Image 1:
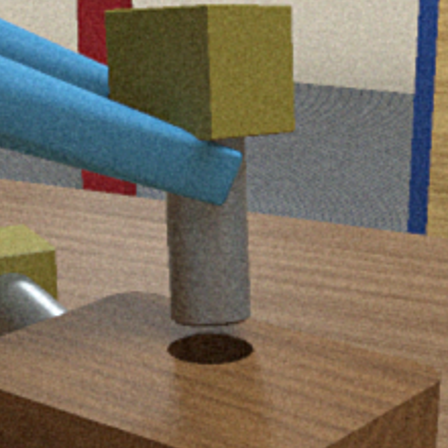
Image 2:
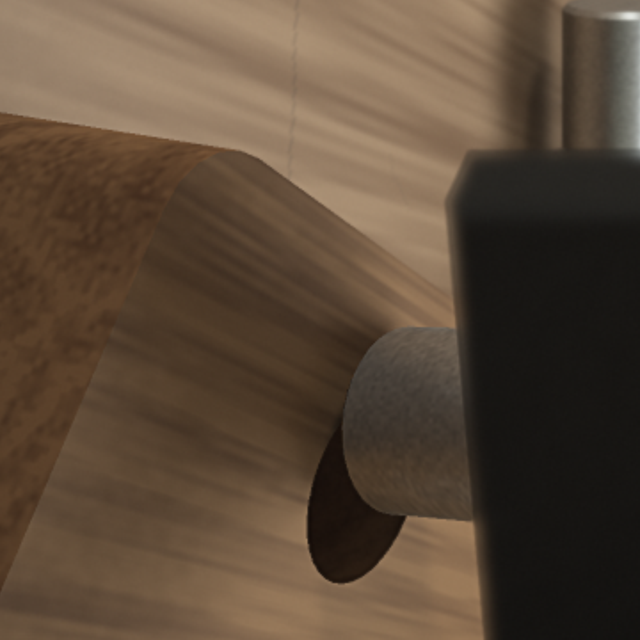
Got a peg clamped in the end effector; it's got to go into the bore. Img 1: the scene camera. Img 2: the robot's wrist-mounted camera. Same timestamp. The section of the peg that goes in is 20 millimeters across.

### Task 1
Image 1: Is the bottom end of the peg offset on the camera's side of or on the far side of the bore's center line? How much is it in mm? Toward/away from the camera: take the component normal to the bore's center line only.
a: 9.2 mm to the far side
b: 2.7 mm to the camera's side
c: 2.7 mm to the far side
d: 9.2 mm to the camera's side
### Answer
a

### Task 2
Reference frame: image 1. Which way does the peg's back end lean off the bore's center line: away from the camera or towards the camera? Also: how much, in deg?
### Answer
10° away

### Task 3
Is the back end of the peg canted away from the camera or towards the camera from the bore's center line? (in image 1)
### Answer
away
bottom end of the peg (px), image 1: x=211, y=320
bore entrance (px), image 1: x=210, y=348
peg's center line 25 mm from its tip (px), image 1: x=207, y=220
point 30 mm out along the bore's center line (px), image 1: x=210, y=230
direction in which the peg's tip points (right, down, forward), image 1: [0.03, 0.98, 0.20]
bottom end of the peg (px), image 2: x=396, y=419
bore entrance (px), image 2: x=367, y=487
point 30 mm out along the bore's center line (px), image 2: x=609, y=547
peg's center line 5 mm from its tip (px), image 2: x=434, y=421
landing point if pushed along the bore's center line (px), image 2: x=365, y=411
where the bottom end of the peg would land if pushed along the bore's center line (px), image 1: x=211, y=335

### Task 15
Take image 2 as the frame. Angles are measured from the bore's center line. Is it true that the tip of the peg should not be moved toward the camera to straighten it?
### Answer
No

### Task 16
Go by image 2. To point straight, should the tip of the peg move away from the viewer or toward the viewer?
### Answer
toward
